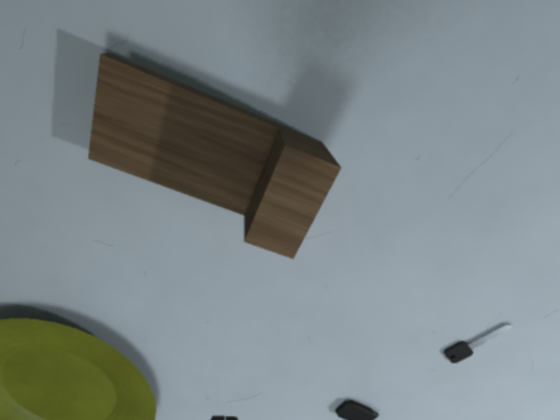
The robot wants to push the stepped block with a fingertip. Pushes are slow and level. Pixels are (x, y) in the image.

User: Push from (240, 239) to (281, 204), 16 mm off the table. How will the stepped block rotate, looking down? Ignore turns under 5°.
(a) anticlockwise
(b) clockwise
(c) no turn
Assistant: a
